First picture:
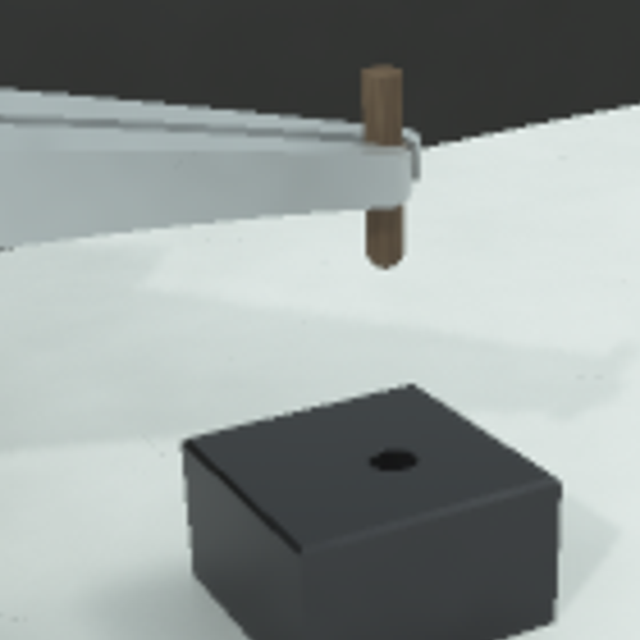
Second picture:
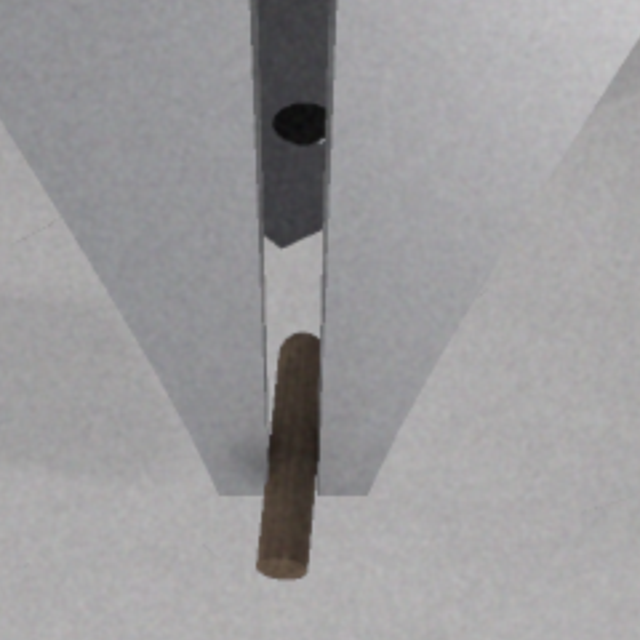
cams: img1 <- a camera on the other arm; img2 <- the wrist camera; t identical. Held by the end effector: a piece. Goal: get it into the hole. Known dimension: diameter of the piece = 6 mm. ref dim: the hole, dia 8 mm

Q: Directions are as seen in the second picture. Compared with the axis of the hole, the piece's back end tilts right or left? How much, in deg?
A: left, 5 degrees
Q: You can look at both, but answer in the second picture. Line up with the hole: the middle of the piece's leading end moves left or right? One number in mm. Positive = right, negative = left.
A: 0
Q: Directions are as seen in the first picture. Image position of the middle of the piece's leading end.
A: (385, 266)
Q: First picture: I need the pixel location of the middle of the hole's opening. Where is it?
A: (392, 460)
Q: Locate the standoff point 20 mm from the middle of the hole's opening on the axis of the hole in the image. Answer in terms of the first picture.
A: (390, 346)
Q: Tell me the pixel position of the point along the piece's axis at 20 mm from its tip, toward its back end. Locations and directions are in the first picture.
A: (383, 145)
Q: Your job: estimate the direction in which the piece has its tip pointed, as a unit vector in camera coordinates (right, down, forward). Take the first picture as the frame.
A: [0.03, 0.83, 0.56]
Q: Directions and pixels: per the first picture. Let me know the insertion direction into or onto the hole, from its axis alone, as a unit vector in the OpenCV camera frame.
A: [0.04, 0.88, 0.48]
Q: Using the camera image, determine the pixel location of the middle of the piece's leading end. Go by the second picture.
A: (304, 336)
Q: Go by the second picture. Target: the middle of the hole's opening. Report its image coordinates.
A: (304, 124)
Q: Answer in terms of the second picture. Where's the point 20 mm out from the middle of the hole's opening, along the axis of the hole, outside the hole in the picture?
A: (304, 249)
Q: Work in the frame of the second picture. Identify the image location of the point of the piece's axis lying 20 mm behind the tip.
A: (290, 480)
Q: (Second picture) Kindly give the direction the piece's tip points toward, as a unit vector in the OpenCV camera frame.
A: [0.09, -0.92, 0.38]
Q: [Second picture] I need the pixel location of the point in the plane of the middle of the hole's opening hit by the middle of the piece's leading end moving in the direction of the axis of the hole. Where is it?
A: (304, 122)
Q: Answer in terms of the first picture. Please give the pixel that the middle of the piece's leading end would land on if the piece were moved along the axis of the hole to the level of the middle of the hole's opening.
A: (389, 459)
